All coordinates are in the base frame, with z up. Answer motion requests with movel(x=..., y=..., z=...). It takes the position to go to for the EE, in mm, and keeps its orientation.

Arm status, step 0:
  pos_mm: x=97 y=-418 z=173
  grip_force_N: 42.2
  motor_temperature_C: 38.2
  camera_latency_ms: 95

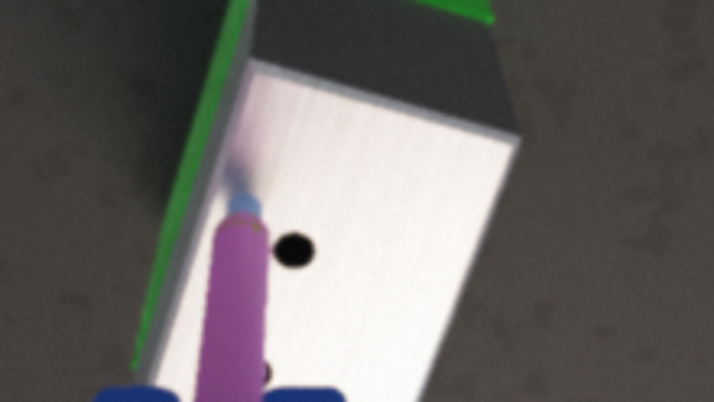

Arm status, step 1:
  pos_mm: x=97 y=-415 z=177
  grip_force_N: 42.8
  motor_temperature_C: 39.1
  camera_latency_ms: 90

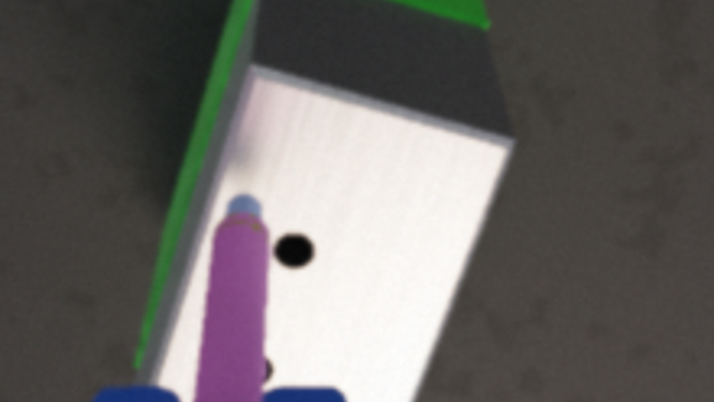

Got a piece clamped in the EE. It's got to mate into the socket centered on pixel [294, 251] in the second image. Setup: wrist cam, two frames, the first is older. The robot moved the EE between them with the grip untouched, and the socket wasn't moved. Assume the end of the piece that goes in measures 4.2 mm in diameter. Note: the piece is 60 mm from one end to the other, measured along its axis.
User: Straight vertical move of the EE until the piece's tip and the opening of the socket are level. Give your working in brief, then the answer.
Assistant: Now at x=97 y=-415 z=177
Move by x=0 y=0 z=-4
x: 97 + 0 = 97
y: -415 + 0 = -415
z: 177 - 4 = 173
=> movel(x=97, y=-415, z=173)
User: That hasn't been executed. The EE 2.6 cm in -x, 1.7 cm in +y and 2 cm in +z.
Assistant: movel(x=71, y=-398, z=197)
